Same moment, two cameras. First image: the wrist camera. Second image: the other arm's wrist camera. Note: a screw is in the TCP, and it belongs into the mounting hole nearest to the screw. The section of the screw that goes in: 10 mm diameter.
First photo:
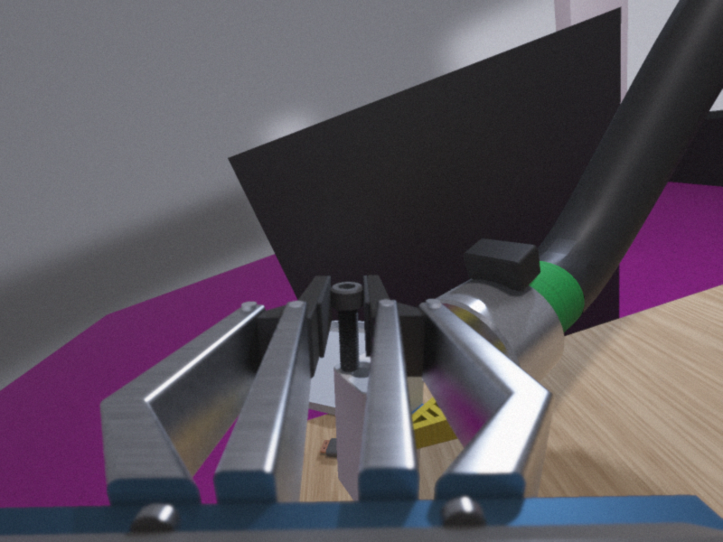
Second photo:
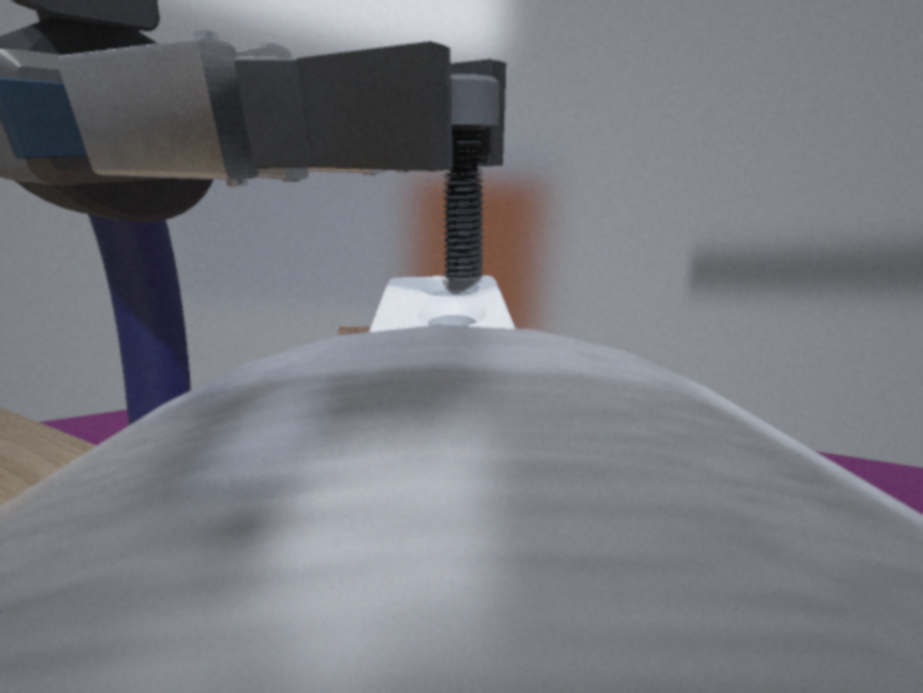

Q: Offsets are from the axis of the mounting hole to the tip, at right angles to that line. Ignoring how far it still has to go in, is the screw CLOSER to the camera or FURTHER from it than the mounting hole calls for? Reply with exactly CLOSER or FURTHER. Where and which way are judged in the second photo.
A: FURTHER
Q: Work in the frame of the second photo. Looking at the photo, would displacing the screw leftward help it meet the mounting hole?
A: Yes
